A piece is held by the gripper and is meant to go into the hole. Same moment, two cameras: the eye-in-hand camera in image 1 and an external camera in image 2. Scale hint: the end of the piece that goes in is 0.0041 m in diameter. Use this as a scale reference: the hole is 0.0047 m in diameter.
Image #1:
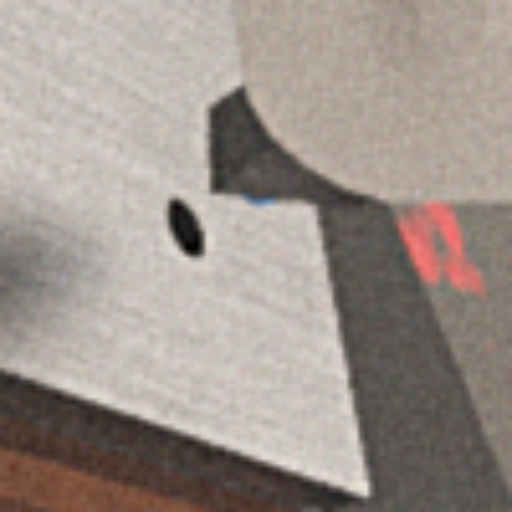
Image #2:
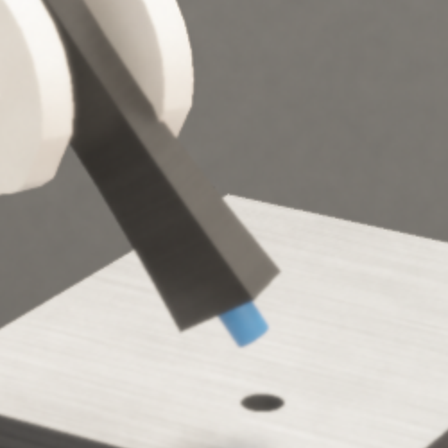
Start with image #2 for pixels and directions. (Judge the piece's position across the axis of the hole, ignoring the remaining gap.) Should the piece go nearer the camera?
Yes
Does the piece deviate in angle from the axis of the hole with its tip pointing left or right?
Right
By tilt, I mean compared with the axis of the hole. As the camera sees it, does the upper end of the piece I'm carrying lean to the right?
No
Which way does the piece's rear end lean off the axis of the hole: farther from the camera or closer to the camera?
Farther
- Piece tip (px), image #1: (257, 180)
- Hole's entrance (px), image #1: (186, 228)
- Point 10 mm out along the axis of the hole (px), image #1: (300, 177)
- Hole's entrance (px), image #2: (262, 402)
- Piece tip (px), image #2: (254, 337)
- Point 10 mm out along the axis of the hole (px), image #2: (263, 318)
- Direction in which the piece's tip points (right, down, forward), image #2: [0.53, 0.81, 0.25]
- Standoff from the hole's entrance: 7 mm
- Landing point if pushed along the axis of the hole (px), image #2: (253, 398)
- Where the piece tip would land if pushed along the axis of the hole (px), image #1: (174, 217)
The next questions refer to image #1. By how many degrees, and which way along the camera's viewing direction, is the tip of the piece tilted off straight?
33.8° away from the camera
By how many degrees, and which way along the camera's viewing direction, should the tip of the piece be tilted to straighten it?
33.8° toward the camera
